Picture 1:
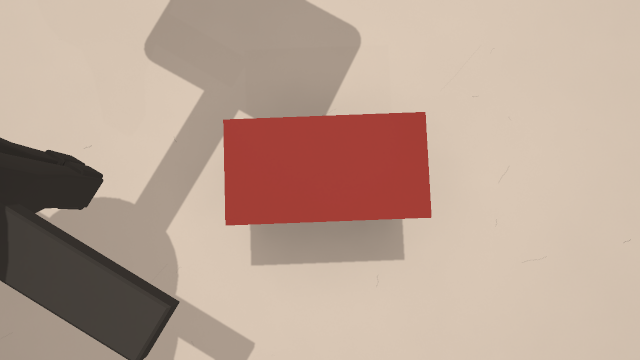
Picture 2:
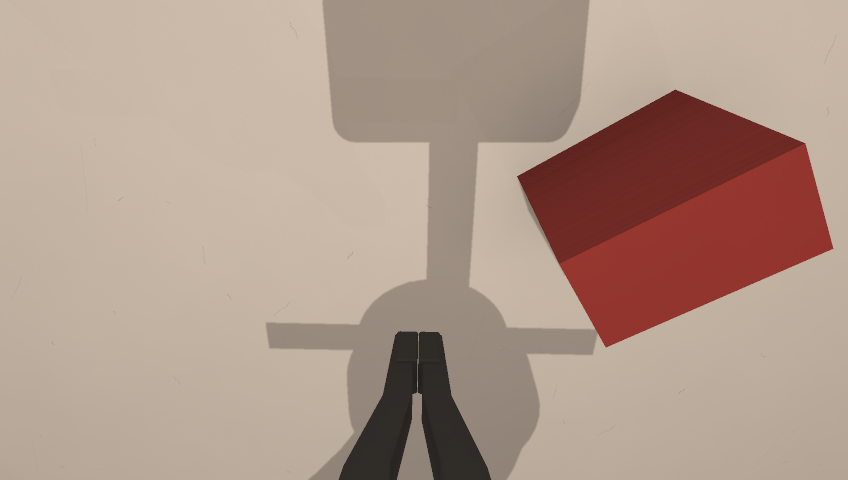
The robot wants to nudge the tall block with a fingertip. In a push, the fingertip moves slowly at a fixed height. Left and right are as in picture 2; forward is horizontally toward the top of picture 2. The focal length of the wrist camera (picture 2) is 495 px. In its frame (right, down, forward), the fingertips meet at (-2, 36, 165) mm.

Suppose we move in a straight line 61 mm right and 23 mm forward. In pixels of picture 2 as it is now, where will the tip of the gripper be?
(612, 291)

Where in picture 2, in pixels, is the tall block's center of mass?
(644, 205)

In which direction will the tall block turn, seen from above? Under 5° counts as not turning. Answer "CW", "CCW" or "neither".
CCW

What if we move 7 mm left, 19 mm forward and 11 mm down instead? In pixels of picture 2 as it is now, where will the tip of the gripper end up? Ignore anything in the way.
(397, 280)

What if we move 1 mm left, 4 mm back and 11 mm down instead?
(415, 336)

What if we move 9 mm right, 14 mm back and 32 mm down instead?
(441, 323)

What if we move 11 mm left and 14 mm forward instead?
(385, 312)

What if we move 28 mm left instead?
(333, 347)
